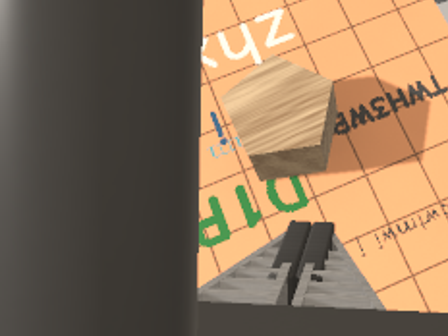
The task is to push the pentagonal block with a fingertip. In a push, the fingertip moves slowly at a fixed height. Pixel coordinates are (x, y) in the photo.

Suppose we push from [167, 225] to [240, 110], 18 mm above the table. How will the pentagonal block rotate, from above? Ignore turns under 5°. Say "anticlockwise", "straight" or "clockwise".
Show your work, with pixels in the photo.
In the photo, it goes mostly up.
The center of mass is at [283, 120]. Projected to the push's height, it's at [280, 111].
The push's line passes left of the center of mass.
Pushing up, left of the center of mass, turns it clockwise.
Answer: clockwise
